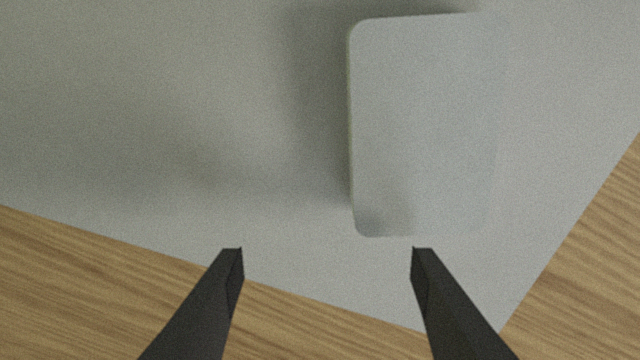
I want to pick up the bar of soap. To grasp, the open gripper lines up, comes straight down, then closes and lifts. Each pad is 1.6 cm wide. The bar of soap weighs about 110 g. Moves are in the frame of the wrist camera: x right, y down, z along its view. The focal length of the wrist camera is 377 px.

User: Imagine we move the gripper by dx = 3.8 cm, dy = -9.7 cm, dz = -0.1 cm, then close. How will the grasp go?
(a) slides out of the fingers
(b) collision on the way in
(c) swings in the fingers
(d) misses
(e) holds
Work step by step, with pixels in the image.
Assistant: Open fingertips: (334, 27) and (503, 26)
Their height above the table: 0.5 cm
Way in: clear.
The fingers overlap it by 2.1 cm from their tips.
Width at the pads: 5.7 cm
Once gripped, the pads press on it head-on.
Weight: about 110 g
Center of mass: (417, 129), 4.2 cm horizontally from the middle of where it's gripped
The pads can hold that.
Answer: e

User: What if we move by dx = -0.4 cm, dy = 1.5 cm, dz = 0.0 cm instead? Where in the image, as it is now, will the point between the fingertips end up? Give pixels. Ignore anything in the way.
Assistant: (317, 298)

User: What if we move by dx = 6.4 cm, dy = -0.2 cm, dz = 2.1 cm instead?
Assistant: (462, 248)

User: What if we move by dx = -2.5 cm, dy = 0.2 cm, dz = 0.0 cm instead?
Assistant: (267, 267)

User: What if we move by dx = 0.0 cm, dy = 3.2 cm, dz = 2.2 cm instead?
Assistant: (325, 320)

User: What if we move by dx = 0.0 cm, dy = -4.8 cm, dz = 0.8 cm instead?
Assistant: (326, 147)

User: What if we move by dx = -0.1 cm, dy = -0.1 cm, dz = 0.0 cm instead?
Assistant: (325, 260)

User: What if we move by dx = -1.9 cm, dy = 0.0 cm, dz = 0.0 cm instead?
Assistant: (281, 262)

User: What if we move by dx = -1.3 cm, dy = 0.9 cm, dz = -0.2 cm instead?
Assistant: (295, 286)
